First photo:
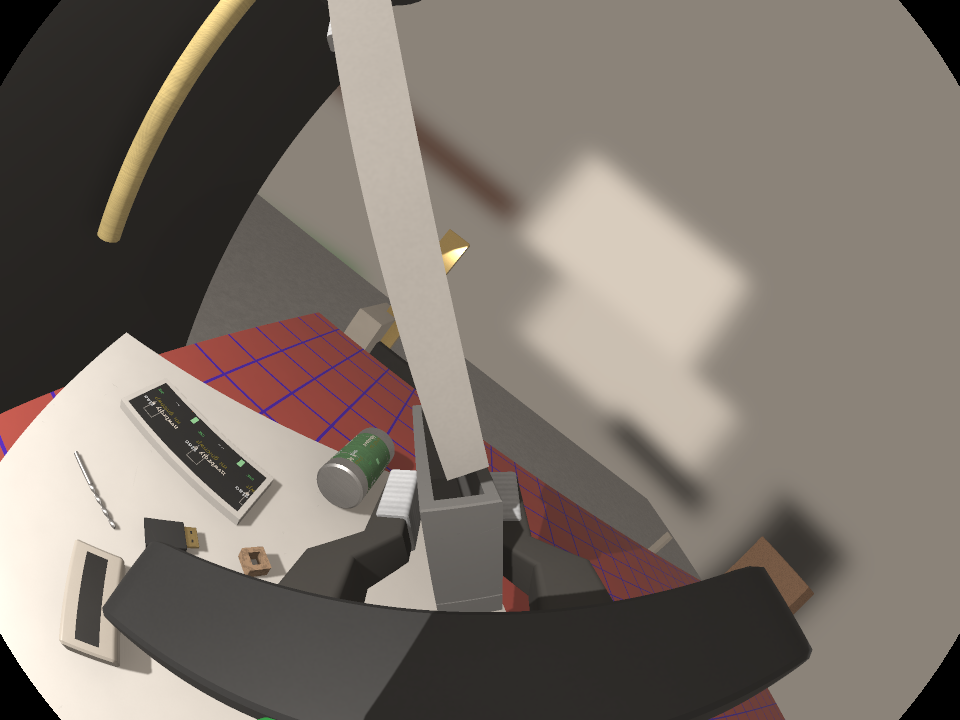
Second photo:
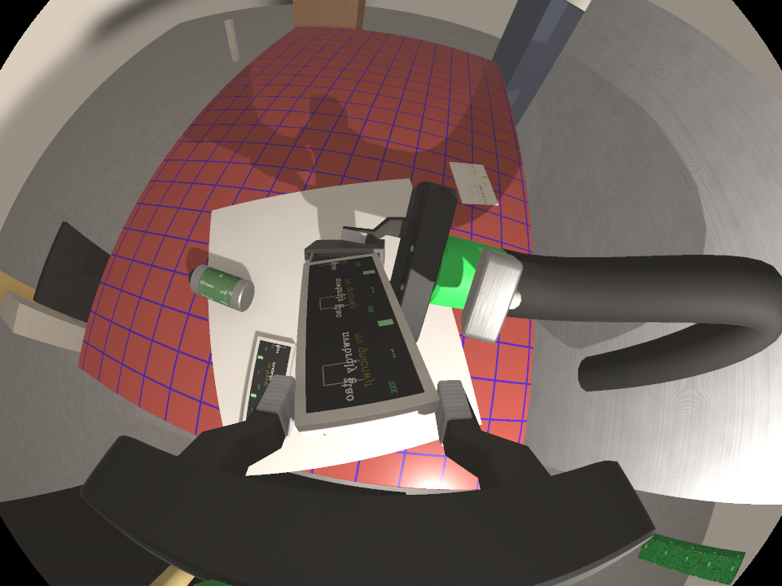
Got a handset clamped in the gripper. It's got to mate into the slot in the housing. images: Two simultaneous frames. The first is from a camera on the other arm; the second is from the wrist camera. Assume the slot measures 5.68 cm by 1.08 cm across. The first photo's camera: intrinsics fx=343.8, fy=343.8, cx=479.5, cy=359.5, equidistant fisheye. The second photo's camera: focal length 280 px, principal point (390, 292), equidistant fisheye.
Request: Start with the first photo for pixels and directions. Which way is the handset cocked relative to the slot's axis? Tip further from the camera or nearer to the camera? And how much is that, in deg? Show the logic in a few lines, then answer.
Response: If it were straight, the handset would be seen about 70° from end-on
It's seen about 56° from end-on
Its tail end leans 70 - 56 = 14° nearer to the camera, so its tip points further from the camera
Answer: further, 14°

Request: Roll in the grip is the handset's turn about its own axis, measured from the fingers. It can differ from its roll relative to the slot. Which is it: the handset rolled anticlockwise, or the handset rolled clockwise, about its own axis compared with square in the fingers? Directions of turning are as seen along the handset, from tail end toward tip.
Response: anticlockwise

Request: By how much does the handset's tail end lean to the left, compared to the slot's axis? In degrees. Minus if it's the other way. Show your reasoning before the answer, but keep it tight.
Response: Tip at (441, 406)
50 mm back along its center line: (392, 220)
If it were straight, that would be at (432, 218)
The difference has a component of 36.8 px to the left
At about 4.21 px/mm, that's 36.8 / 4.21 = 8.7 mm
Its tail end leans asin(8.7 / 50) = 10° that way, so its tip points to the right
Answer: 10

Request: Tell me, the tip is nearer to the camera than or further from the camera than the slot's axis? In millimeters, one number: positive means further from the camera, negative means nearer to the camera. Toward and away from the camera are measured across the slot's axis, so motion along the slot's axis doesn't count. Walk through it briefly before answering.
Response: The first photo: tip at (441, 406), slot at (444, 440)
The second photo: tip at (341, 263), slot at (343, 259)
Let g be the gap along the axis, d the offset away from the first photo's camera, and s the offset to the right in the first photo
s ≈ -0.1 mm
In the first photo it looks 9.2 mm out along the axis: 0.9 g + 0.44 d = 9.2
In the second photo it looks 0.1 mm across the axis (right is positive): -0.87 d - 0.5 s = 0.1
Solving: g = 10.3 mm, d = -0.1 mm
Answer: -0.1

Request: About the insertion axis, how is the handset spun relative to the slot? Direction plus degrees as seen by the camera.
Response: CCW 4°
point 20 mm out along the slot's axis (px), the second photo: (338, 266)
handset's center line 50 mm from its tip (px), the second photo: (346, 300)
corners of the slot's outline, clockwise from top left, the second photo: (307, 253), (379, 252), (379, 266), (308, 266)
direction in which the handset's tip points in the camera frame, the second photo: [-0.22, -0.53, 0.82]
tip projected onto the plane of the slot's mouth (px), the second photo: (343, 259)
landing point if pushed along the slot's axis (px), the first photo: (444, 440)

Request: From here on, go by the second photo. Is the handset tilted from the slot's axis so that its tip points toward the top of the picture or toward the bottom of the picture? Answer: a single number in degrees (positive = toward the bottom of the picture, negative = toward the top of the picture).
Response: -11

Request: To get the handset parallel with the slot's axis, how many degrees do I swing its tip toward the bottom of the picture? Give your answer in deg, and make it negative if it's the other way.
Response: 11
